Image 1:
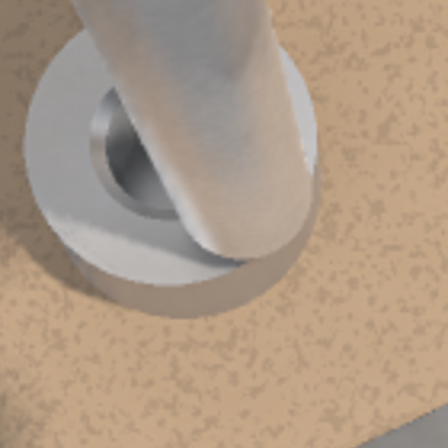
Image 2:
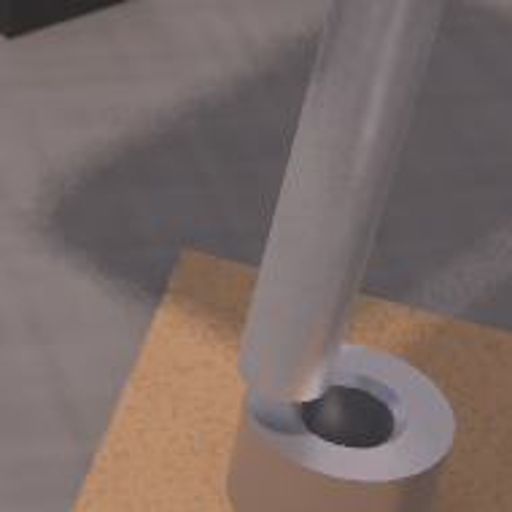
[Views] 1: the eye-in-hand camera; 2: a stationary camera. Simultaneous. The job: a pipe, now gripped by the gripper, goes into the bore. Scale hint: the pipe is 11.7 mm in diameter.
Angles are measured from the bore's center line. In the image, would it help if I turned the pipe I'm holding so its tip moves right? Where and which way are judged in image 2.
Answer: Yes

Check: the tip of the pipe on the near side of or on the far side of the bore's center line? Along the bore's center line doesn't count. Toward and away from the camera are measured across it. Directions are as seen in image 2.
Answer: near side

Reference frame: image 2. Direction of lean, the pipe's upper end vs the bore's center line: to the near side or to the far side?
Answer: far side

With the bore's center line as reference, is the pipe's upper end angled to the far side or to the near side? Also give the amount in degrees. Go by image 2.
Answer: far side, 2 degrees

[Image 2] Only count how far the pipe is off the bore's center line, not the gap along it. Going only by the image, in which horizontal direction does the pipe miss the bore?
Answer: Leftward

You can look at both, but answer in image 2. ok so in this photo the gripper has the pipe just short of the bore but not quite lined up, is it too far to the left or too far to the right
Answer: too far to the left
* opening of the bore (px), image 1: (170, 140)
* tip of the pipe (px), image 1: (244, 192)
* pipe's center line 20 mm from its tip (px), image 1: (216, 117)
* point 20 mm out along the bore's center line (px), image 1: (145, 67)
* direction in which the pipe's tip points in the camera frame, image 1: [0.06, 0.17, 0.98]
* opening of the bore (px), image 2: (349, 409)
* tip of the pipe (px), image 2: (283, 370)
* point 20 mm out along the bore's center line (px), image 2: (383, 281)
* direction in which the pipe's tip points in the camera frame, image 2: [-0.11, 0.75, 0.65]
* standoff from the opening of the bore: 6.0 mm
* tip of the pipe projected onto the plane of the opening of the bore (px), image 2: (274, 408)
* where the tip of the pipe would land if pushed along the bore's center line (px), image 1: (248, 210)
